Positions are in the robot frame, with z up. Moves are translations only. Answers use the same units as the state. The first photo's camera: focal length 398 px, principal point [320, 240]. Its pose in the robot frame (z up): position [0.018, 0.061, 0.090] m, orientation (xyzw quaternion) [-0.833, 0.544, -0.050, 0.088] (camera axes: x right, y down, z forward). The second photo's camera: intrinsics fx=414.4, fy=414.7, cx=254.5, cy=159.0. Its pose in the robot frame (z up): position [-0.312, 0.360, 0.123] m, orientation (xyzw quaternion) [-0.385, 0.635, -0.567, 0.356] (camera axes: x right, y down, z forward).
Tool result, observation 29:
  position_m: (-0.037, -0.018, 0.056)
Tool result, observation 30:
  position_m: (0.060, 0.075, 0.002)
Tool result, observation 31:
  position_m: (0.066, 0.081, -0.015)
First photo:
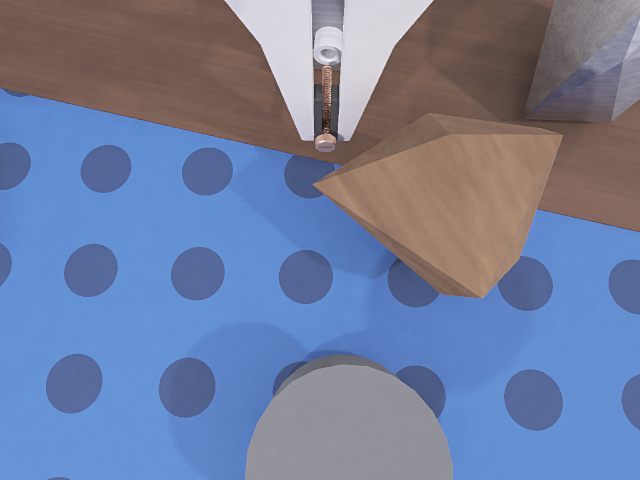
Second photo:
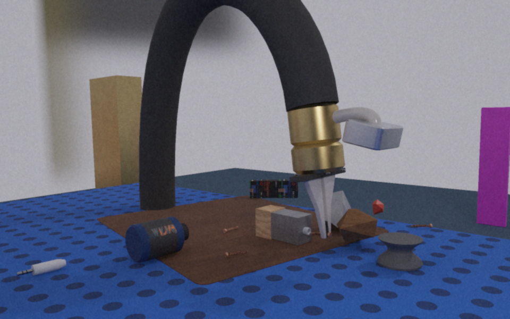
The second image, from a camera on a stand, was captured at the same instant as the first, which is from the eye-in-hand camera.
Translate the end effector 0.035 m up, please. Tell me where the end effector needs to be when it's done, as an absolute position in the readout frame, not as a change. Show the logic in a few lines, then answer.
Now at (0.066, 0.081, -0.015)
Move by (0.000, 0.000, 0.035)
x: 0.066 + 0.000 = 0.066
y: 0.081 + 0.000 = 0.081
z: -0.015 + 0.035 = 0.020
Final answer: (0.066, 0.081, 0.020)

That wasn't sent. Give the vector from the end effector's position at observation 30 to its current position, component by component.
(0.006, 0.006, -0.017)
